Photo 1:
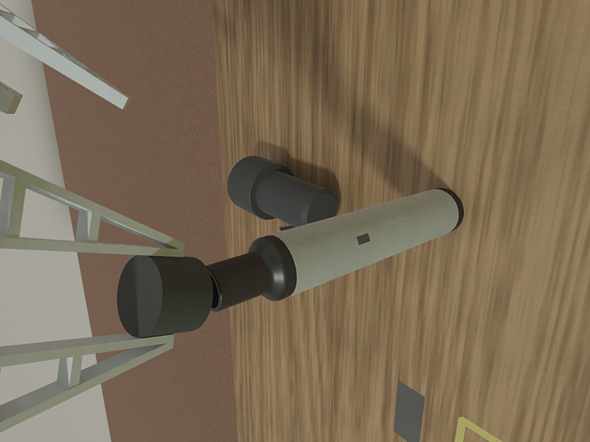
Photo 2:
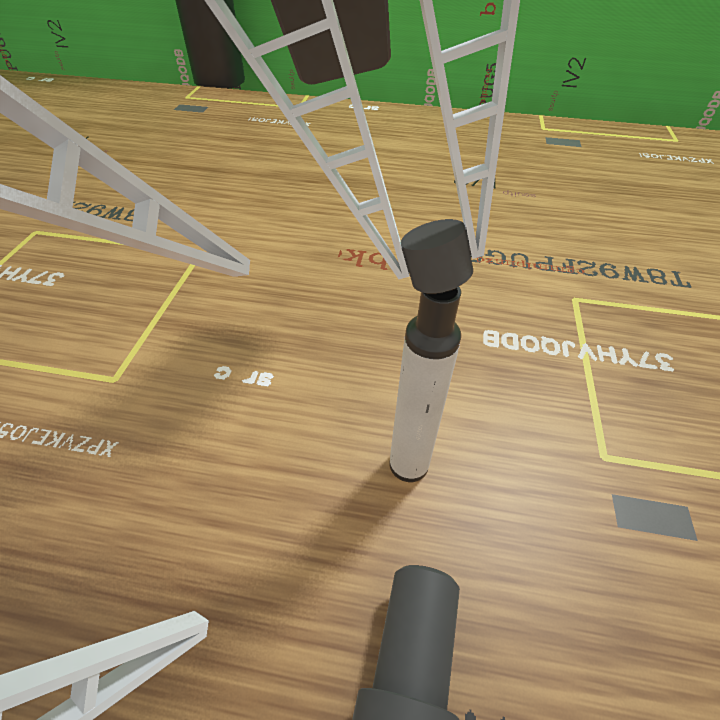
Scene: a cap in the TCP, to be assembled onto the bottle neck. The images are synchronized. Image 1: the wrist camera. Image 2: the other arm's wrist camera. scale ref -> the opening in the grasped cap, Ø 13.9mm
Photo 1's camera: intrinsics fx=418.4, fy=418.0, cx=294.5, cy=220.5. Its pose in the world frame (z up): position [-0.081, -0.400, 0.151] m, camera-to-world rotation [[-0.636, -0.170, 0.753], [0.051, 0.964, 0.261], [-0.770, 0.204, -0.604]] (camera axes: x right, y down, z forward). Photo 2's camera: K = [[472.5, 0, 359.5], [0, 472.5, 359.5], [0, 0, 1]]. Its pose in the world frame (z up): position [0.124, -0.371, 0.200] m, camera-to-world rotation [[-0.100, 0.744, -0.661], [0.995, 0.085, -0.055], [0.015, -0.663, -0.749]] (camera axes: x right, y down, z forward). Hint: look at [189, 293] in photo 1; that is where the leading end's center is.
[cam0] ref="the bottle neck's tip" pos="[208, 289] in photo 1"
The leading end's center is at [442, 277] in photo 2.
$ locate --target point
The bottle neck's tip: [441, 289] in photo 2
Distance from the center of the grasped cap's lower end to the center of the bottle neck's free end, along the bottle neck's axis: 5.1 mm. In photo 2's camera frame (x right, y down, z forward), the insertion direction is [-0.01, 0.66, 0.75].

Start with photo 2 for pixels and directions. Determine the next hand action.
Swing the cap's rear end 21° right and 8° closer to the camera, pivoting on its leading end. Then guide it straight on.
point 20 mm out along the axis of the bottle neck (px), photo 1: [129, 316]
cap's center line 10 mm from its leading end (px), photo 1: [153, 294]
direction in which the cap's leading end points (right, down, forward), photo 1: [0.62, 0.11, 0.78]
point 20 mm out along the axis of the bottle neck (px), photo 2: [452, 232]
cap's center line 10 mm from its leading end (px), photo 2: [435, 246]
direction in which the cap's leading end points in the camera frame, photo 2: [0.31, 0.77, 0.56]
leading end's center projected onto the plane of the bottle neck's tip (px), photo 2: [440, 290]
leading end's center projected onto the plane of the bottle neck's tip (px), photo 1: [207, 287]
